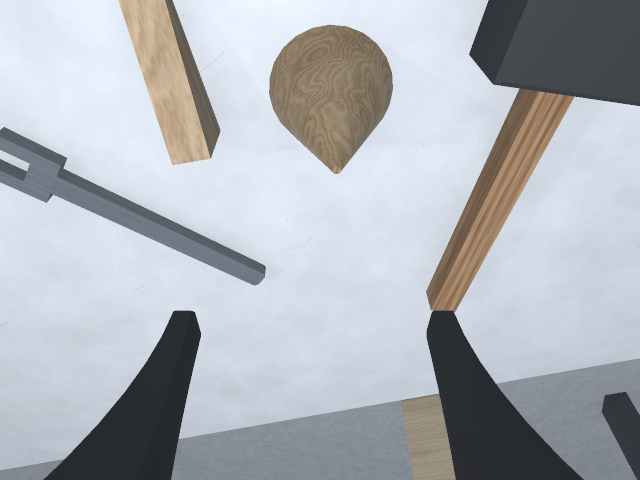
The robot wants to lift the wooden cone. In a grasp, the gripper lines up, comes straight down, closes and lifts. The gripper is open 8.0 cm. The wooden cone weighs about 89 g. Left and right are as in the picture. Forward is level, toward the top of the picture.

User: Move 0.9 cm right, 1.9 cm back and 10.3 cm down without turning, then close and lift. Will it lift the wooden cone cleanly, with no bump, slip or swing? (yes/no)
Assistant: no
